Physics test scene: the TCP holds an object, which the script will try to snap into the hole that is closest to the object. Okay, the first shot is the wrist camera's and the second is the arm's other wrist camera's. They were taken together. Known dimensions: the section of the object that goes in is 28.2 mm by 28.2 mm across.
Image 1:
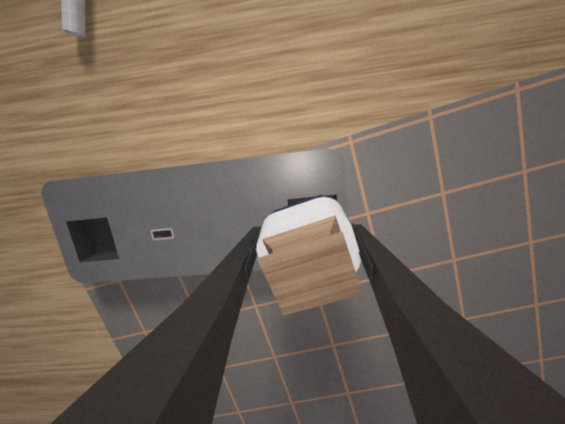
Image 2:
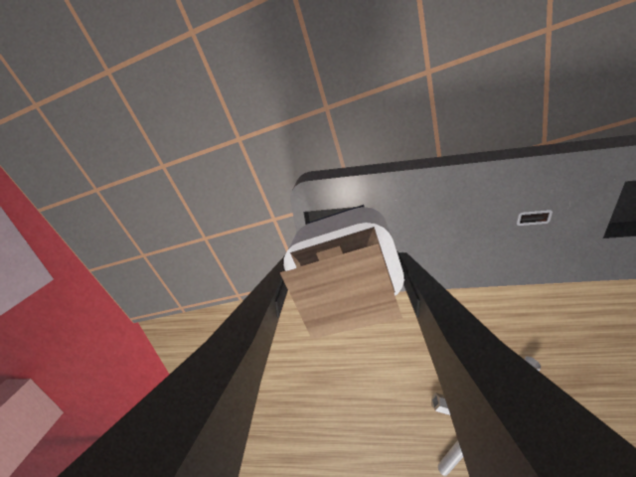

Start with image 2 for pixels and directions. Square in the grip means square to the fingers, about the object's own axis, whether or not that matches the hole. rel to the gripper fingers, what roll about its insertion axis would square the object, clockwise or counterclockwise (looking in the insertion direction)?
clockwise
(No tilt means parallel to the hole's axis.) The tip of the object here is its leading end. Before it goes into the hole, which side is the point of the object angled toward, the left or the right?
It's angled toward the right.
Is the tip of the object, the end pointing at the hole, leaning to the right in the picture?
Yes
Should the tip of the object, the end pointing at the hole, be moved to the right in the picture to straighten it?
No
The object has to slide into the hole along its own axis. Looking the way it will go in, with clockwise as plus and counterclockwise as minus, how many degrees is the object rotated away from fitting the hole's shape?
-14°
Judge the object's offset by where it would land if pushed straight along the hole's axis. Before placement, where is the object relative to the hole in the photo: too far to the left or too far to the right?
It's too far to the right.
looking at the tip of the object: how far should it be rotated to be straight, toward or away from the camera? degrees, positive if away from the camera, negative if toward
-7°
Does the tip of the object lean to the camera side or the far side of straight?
It leans to the far side, by 7°.
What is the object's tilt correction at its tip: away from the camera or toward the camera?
The tip needs 7° toward the camera.
